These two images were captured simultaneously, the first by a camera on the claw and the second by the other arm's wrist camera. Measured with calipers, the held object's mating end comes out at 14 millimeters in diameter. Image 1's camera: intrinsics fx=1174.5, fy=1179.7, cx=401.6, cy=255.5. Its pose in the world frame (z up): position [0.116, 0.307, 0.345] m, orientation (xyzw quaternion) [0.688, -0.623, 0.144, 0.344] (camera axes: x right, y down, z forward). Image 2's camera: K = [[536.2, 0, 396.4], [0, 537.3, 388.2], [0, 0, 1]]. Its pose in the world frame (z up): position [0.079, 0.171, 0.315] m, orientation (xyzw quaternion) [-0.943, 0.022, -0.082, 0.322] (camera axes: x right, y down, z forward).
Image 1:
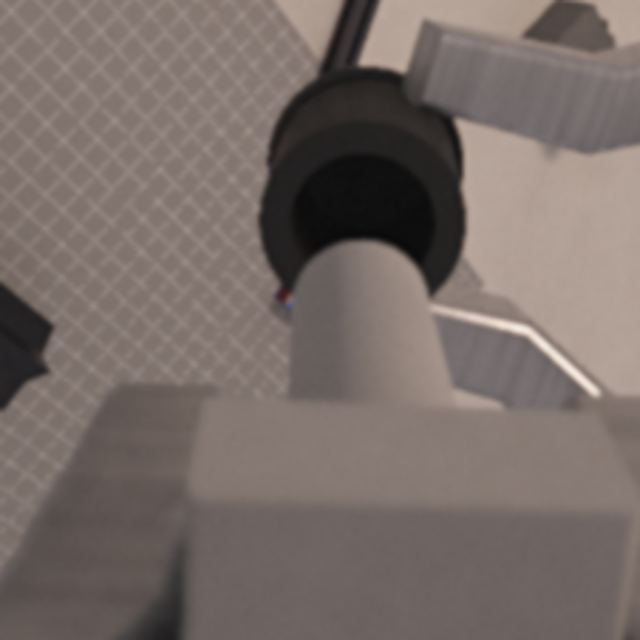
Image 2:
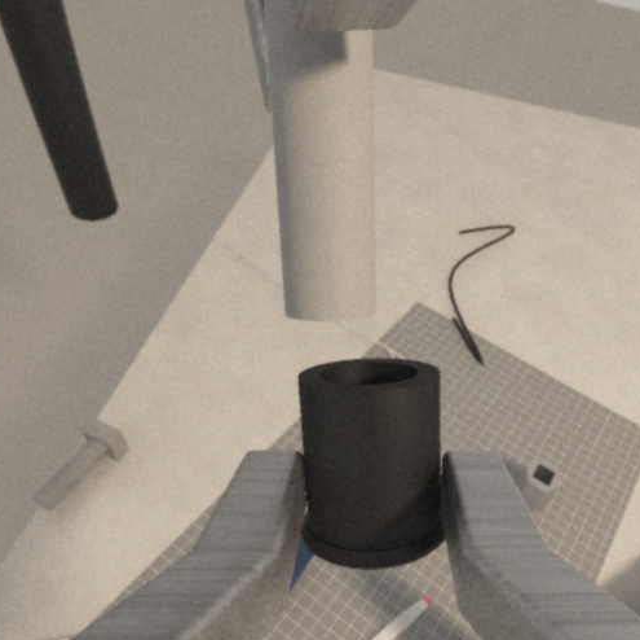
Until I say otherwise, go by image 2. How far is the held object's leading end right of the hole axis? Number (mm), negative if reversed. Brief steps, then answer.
Leading end at [331, 312], hole at [369, 372]
Gap along the axis ≈ 10.1 mm
Pushed straight in, it lands at [334, 375]
Its miss has a component of 34.9 px left
Scale that way ≈ 6.22 px/mm
Offset = 34.9 / 6.22 = 5.6 mm
Answer: -5.6

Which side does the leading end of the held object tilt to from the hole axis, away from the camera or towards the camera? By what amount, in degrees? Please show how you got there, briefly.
Leading end at [331, 312]
30 mm back along its center line: [322, 95]
If it were straight, that would be at [319, 98]
The difference has a component of 3.1 px towards the camera
At about 1.94 px/mm, that's 3.1 / 1.94 = 1.6 mm
Its tail end leans asin(1.6 / 30) = 3° that way, so its leading end points away from the camera
Answer: 3° away

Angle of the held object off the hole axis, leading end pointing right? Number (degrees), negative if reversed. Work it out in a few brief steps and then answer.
Leading end at [331, 312]
30 mm back along its center line: [322, 95]
If it were straight, that would be at [319, 98]
The difference has a component of 3.5 px right
At about 7.24 px/mm, that's 3.5 / 7.24 = 0.5 mm
Its tail end leans asin(0.5 / 30) = 1° that way, so its leading end points left
Answer: -1

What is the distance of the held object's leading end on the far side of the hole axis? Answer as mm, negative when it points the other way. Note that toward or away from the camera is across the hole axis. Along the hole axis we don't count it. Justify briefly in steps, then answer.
Image 2: leading end at [331, 312], hole at [369, 372]
Image 1: leading end at [360, 305], hole at [363, 224]
Let g be the gap along the axis, d the offset away from image 2's camera, and s the offset to the right in image 2
s ≈ -5.6 mm
In image 2 it looks 9.5 mm out along the axis: 0.97 g + 0.23 d + 0.01 s = 9.5
In image 1 it looks 0.1 mm across the axis (right is positive): -0.98 d + 0.19 s = 0.1
Solving: g = 10.1 mm, d = -1.2 mm
Answer: -1.2
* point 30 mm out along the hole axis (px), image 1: [357, 325]
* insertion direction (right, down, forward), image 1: [-0.02, -0.31, 0.95]
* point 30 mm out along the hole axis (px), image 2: [361, 175]
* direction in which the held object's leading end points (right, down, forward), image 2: [0.00, 0.95, 0.31]
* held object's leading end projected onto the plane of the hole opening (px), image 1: [361, 273]

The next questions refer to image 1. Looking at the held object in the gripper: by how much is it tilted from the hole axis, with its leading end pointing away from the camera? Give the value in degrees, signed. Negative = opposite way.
0
